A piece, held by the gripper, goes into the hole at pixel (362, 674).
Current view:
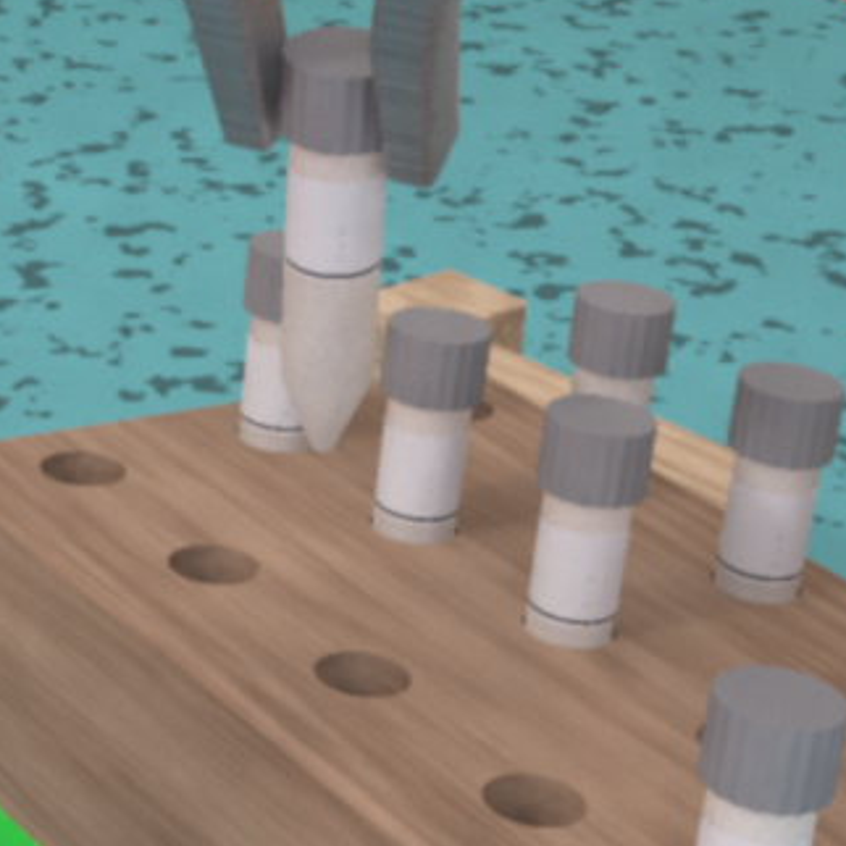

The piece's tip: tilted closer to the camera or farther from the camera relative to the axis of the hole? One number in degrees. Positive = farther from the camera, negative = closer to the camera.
10
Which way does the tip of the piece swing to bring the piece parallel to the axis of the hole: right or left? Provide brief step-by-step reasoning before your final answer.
Tip at [322, 445]
50 mm back along its center line: [339, 128]
If it were straight, that would be at [362, 107]
The difference has a component of 19.5 px left
At about 7.44 px/mm, that's 19.5 / 7.44 = 2.6 mm
Its tail end leans asin(2.6 / 50) = 3° that way, so its tip points right
=> left
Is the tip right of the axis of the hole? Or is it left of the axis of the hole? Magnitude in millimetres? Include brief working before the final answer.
Tip at [322, 445], hole at [362, 674]
Gap along the axis ≈ 29.9 mm
Pushed straight in, it lands at [299, 634]
Its miss has a component of 67.1 px left
Scale that way ≈ 6.98 px/mm
Offset = 67.1 / 6.98 = 9.6 mm
=> left, 9.6 mm
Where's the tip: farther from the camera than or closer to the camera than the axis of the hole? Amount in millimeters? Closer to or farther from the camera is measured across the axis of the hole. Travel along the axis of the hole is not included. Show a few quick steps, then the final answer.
Tip at [322, 445], hole at [362, 674]
Gap along the axis ≈ 29.9 mm
Pushed straight in, it lands at [299, 634]
Its miss has a component of 31.5 px farther from the camera
Scale that way ≈ 3.13 px/mm
Offset = 31.5 / 3.13 = 10.1 mm
=> farther, 10.1 mm
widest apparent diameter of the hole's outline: 99 px
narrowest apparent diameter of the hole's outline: 45 px
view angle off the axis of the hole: 63°
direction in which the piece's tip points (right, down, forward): [-0.03, 0.87, 0.49]
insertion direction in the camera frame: [-0.10, 0.94, 0.34]
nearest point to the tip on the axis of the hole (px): [387, 481]
